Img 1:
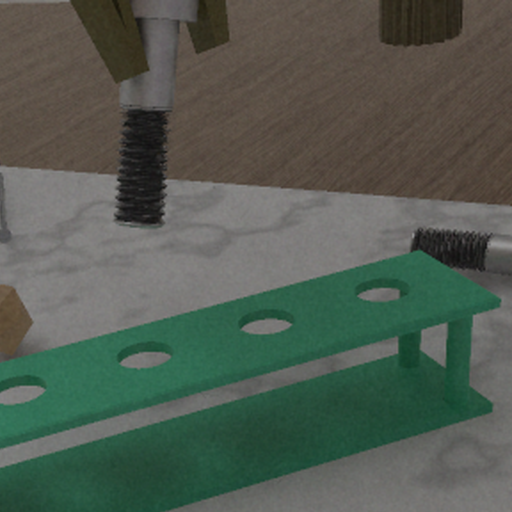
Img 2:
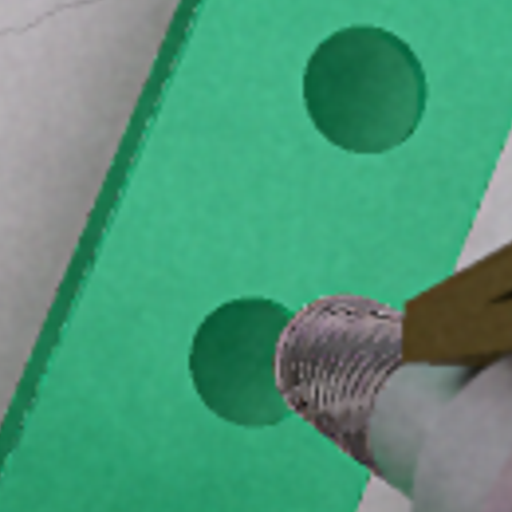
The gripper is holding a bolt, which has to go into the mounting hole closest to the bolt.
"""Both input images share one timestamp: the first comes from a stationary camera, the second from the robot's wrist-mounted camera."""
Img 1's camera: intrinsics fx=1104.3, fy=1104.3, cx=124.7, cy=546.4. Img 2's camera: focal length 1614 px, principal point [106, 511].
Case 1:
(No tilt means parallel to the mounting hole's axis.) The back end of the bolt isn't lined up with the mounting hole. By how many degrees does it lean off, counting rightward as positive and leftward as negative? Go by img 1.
+11°

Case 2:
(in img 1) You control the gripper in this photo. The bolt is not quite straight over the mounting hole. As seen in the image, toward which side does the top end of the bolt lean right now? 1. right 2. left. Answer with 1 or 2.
1

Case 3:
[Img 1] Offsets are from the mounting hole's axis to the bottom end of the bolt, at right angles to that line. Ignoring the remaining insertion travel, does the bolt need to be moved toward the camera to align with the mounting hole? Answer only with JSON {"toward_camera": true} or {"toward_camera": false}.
{"toward_camera": true}

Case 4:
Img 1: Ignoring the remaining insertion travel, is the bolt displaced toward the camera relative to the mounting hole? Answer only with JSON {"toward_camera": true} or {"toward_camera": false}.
{"toward_camera": false}

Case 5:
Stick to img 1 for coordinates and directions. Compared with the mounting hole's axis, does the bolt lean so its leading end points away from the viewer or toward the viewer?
Toward

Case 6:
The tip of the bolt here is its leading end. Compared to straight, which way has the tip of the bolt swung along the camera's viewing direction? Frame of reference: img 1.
Toward the camera

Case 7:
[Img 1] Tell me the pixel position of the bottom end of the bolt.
[138, 224]

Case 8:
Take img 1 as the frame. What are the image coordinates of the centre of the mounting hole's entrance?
[144, 354]

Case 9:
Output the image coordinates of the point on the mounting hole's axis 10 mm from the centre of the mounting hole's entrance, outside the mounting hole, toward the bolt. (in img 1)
[138, 308]

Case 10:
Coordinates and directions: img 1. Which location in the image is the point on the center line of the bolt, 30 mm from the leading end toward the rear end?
[150, 48]

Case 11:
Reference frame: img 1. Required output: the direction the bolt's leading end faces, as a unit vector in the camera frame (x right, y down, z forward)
[-0.06, 0.91, 0.41]

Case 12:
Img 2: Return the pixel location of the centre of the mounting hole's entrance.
[253, 362]

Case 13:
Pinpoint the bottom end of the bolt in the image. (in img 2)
[337, 359]

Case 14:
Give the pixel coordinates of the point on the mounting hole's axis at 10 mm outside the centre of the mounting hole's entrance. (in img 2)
[283, 350]

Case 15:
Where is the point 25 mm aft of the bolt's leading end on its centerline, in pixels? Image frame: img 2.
[478, 444]

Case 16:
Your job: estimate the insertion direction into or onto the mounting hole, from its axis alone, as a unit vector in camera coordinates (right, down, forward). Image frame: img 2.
[-0.16, 0.00, 0.99]

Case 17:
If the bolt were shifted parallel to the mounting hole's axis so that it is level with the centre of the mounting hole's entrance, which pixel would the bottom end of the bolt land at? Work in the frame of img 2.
[247, 387]

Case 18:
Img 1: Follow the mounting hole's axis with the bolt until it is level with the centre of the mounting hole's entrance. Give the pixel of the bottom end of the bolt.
[154, 351]
